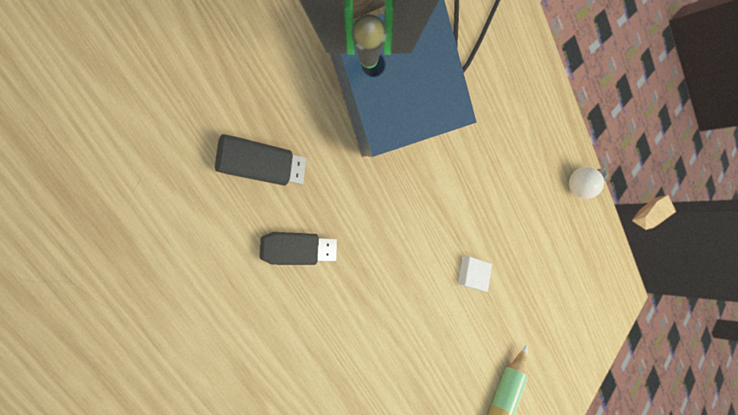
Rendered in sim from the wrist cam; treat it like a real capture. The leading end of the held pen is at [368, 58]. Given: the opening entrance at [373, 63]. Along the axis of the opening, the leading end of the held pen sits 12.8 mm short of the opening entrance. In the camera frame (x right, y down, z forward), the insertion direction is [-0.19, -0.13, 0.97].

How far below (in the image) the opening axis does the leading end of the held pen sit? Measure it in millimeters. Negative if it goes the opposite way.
0
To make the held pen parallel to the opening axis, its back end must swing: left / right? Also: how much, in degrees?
Right, 11°
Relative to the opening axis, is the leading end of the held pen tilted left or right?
Right
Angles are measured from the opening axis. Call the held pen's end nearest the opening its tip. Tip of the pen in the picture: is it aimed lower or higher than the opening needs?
higher
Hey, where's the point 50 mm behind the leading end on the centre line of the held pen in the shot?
[368, 51]
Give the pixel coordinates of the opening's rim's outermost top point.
[373, 51]
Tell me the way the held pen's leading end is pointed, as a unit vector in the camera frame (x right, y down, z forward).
[0.00, -0.25, 0.97]
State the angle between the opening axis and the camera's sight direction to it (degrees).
15°
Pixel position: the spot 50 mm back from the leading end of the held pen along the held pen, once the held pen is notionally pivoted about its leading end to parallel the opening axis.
[394, 35]
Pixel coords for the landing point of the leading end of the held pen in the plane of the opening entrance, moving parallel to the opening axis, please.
[364, 63]
